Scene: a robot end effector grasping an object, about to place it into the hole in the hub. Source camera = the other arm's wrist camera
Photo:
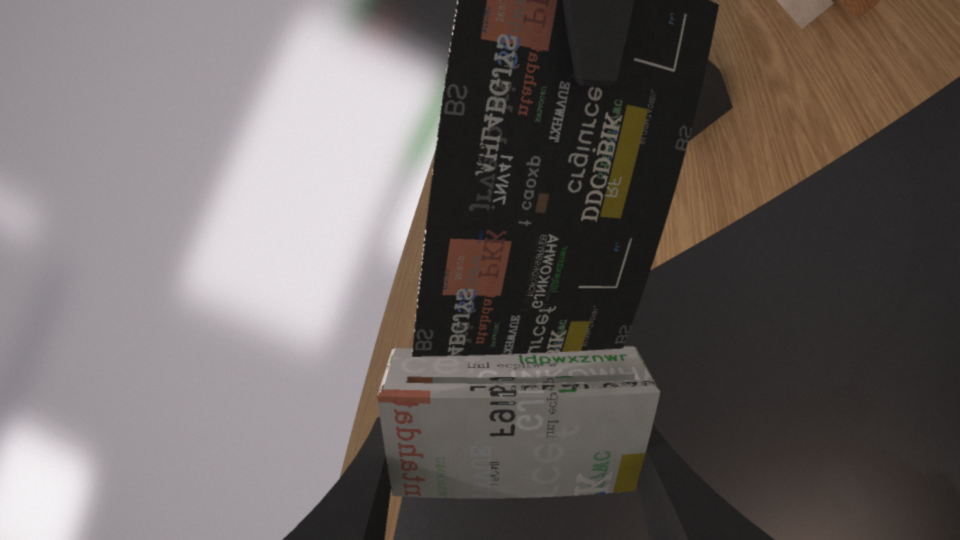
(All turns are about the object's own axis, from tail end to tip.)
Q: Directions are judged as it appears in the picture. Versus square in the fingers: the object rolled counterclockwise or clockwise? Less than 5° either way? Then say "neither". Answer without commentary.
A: counterclockwise
